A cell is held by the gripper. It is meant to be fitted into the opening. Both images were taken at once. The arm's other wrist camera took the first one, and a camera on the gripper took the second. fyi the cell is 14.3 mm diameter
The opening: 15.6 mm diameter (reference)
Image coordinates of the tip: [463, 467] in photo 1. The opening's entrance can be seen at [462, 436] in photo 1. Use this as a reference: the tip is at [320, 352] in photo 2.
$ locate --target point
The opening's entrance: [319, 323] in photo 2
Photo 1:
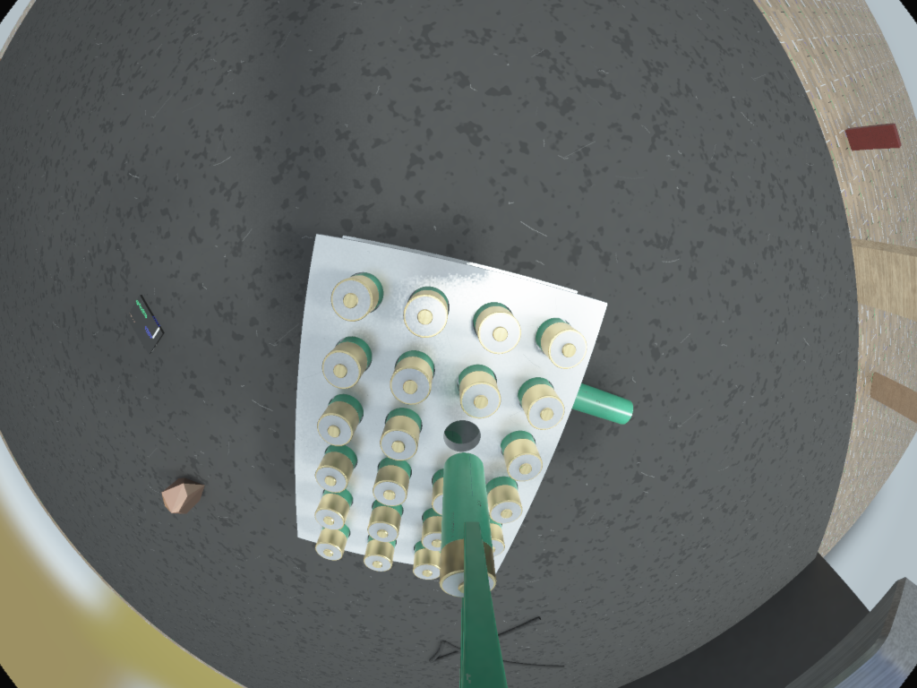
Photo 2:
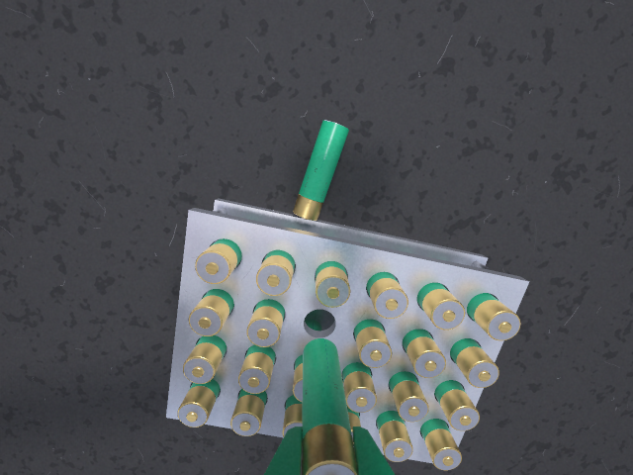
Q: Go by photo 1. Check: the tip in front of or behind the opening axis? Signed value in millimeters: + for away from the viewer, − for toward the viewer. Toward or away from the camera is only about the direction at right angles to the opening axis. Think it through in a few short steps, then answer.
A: Photo 1: tip at [463, 467], opening at [462, 436]
Photo 2: tip at [320, 352], opening at [319, 323]
Let g be the gap along the axis, d the offset away from photo 1's camera, and s the offset to the right in photo 1
s ≈ -0.2 mm
In photo 1 it looks 11.4 mm out along the axis: 0.52 g + 0.85 d = 11.4
In photo 2 it looks 0.0 mm across the axis (right is positive): 1.0 d - 0.06 s = 0.0
Solving: g = 21.9 mm, d = 0.0 mm
=> 0.0

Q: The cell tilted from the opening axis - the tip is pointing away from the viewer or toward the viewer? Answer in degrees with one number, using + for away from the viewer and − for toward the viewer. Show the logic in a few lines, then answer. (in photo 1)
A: If it were straight, the cell would be seen about 37° from end-on
It's seen about 39° from end-on
Its rear end leans 39 - 37 = 2° away from the viewer, so its tip points toward the viewer
=> -2
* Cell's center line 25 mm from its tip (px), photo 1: [465, 517]
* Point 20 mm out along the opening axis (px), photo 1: [464, 464]
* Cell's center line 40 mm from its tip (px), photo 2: [327, 445]
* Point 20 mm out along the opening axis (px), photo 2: [320, 349]
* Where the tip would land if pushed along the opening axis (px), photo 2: [319, 324]
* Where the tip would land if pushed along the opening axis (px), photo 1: [461, 436]

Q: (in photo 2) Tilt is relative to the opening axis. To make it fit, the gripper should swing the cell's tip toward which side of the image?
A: Right

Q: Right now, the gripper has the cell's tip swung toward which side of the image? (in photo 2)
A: Left
